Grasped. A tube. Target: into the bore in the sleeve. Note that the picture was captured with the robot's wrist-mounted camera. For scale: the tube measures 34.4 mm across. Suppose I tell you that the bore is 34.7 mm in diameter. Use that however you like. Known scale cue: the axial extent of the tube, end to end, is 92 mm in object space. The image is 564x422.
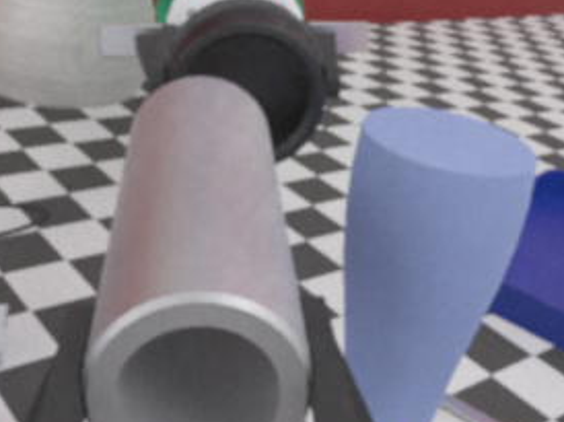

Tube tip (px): [200, 142]
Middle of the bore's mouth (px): [247, 99]
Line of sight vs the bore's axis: 21°
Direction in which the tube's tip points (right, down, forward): [-0.07, -0.31, 0.95]
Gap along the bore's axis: 23.4 mm
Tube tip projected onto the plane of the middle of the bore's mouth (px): [200, 107]
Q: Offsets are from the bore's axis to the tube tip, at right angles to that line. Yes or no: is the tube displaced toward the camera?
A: No
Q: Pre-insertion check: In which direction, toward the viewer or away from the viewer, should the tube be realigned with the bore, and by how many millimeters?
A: Toward the viewer, 1.4 mm
